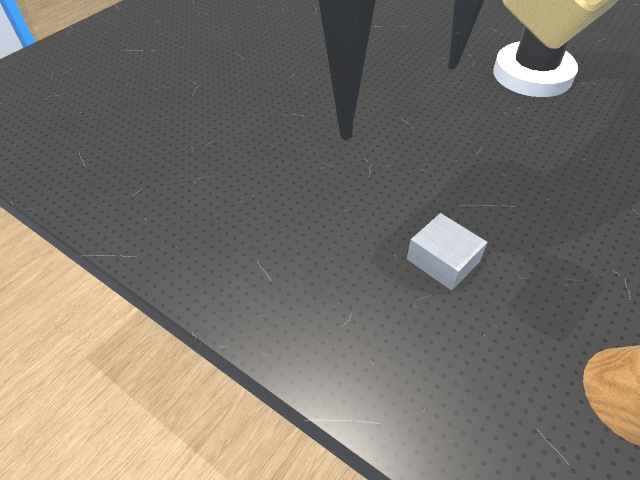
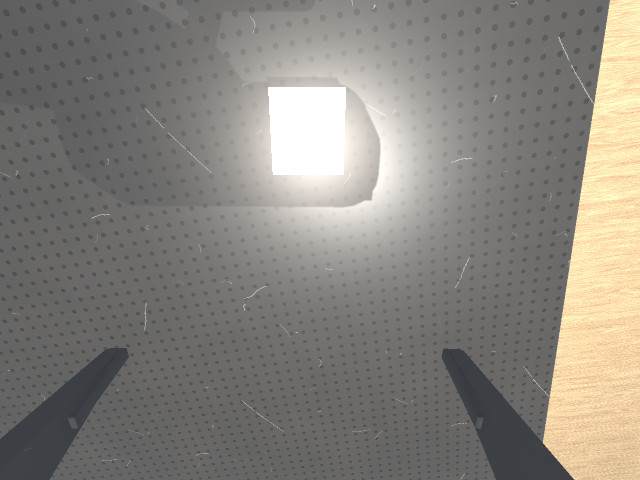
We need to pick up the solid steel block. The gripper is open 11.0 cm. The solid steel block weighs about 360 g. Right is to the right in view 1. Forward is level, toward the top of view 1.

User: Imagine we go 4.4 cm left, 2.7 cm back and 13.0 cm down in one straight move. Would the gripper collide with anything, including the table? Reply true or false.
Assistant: true
